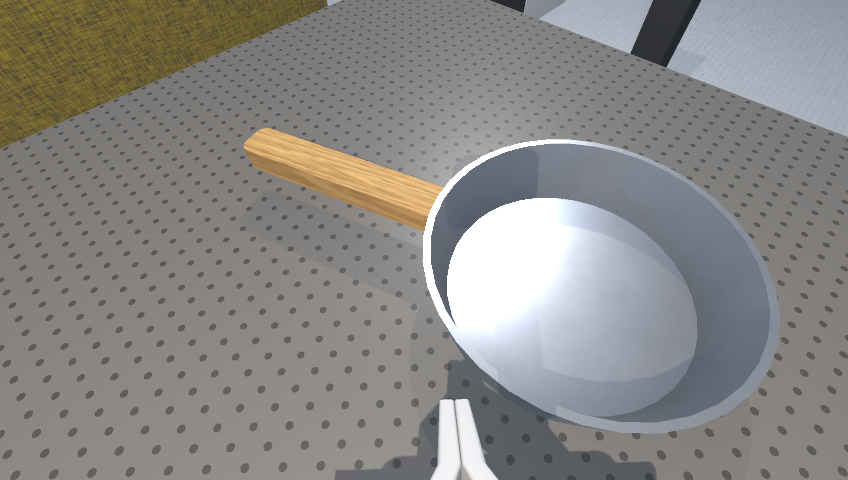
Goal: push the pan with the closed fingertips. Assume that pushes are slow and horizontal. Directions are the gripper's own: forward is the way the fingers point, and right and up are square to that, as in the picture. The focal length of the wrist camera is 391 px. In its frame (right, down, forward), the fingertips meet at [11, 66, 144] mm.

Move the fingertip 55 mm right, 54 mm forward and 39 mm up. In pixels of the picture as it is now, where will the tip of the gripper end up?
[562, 262]

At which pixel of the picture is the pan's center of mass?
[554, 272]

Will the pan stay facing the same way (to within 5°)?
Yes

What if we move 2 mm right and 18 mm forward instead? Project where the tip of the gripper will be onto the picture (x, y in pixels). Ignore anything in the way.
[455, 385]

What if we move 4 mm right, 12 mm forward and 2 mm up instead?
[461, 392]

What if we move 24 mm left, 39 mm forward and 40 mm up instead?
[391, 277]

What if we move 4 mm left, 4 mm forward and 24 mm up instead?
[443, 358]

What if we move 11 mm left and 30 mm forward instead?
[422, 368]
